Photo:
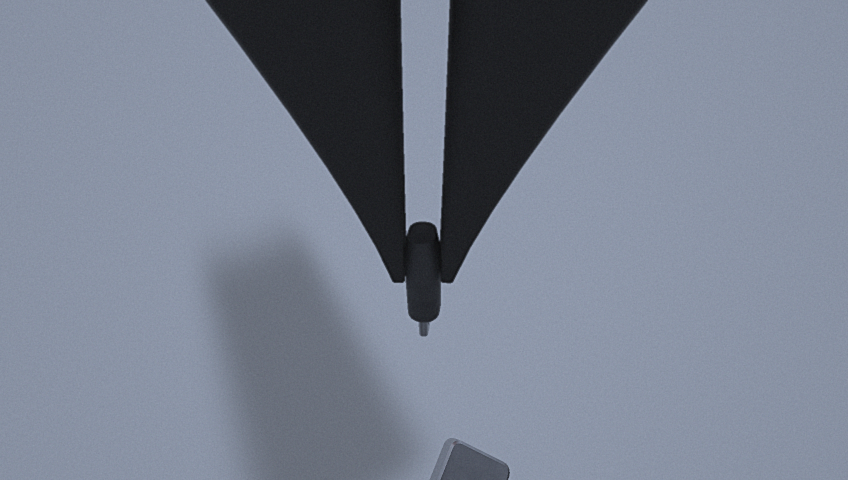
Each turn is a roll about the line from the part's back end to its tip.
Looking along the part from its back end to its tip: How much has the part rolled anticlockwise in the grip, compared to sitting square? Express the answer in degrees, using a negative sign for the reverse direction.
-8.8
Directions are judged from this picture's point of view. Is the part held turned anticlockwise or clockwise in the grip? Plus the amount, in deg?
clockwise, 8.8 degrees
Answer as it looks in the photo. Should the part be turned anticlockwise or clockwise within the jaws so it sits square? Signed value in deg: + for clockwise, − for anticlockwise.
-8.8
